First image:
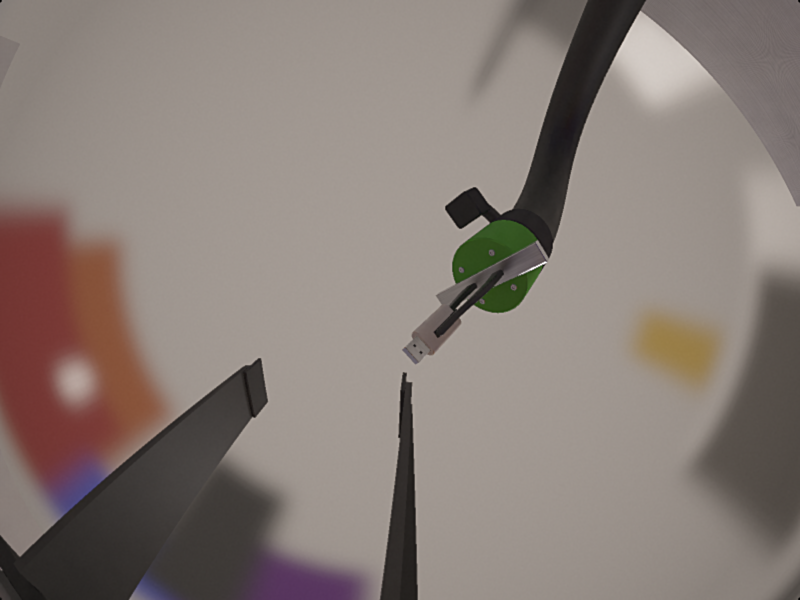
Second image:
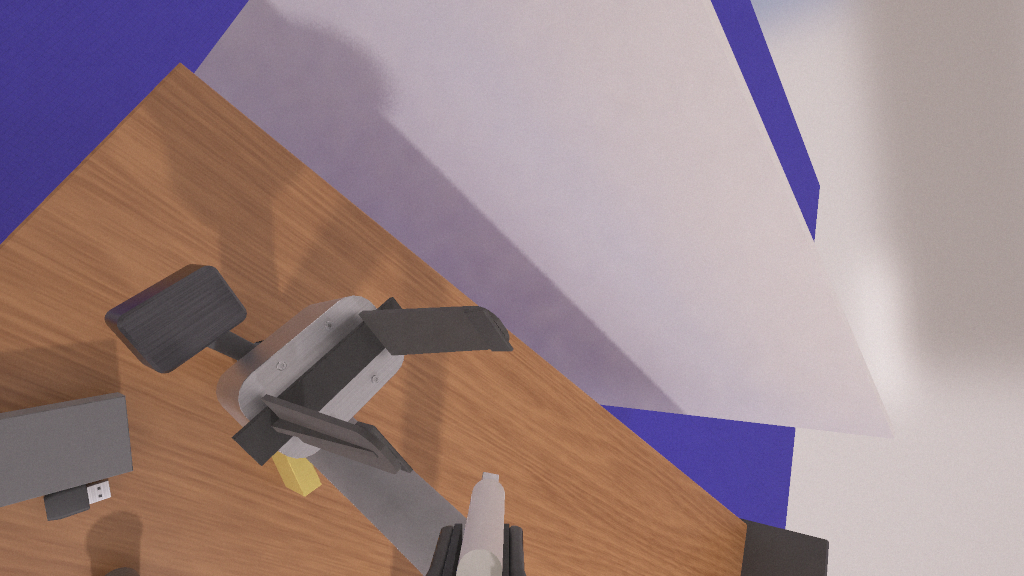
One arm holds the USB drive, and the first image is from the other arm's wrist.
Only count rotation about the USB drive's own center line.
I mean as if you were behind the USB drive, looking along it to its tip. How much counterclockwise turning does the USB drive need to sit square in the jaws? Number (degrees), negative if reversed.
11
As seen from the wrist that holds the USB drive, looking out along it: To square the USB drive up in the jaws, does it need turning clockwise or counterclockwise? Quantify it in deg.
11 degrees counterclockwise
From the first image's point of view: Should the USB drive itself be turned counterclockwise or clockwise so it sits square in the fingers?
clockwise
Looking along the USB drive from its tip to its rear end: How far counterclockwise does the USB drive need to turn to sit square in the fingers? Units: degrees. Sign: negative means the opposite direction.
-11
